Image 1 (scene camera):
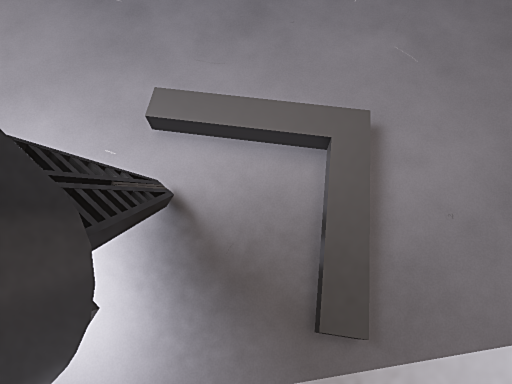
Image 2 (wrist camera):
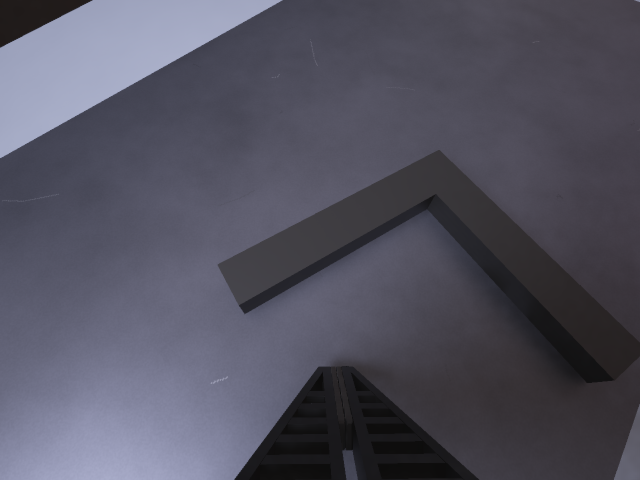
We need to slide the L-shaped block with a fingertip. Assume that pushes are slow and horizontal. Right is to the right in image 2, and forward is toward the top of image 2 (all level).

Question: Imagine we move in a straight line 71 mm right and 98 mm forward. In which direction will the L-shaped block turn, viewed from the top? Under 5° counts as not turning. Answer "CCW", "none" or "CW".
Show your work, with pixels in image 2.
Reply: The push goes from [335, 376] to [462, 180].
In image 2, it goes mostly up.
The center of mass is at [423, 243].
The push's line passes through the center of mass.
Pushing up, through the center of mass, slides it with almost no turn.
Answer: none
